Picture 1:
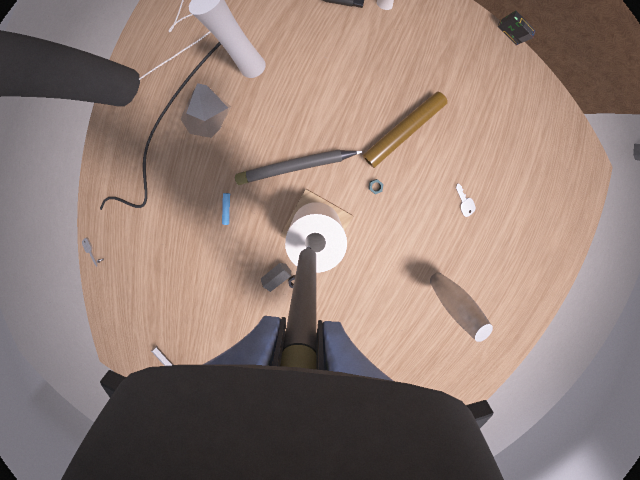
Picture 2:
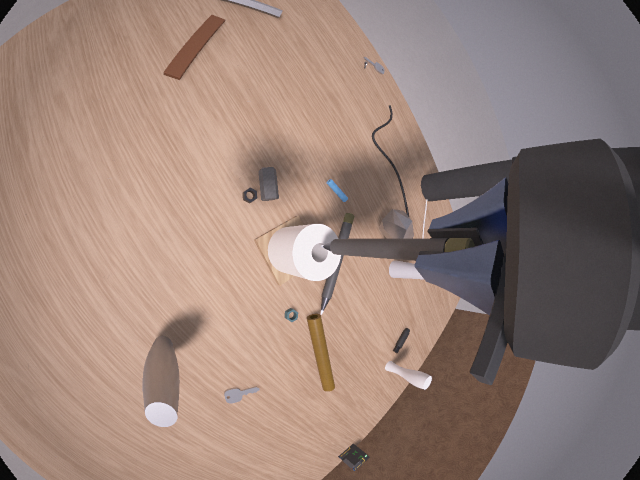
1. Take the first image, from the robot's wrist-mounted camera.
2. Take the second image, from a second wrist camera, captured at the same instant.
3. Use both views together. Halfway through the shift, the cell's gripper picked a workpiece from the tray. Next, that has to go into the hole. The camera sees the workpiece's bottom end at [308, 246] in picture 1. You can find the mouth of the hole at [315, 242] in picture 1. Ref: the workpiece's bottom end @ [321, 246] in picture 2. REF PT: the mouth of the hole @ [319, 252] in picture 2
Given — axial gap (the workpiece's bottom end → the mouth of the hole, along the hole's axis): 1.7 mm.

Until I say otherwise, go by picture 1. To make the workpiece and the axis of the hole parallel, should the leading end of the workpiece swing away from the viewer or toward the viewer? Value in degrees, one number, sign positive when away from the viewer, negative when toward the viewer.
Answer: 0
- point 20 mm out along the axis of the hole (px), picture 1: [315, 252]
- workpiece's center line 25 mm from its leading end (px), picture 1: [307, 259]
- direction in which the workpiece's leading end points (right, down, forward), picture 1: [-0.01, -0.31, 0.95]
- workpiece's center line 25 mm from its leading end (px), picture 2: [340, 246]
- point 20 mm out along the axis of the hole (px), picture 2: [334, 253]
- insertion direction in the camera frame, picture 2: [-0.54, 0.00, 0.84]
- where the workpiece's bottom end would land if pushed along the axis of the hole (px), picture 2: [320, 246]
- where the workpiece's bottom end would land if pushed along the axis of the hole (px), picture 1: [308, 245]
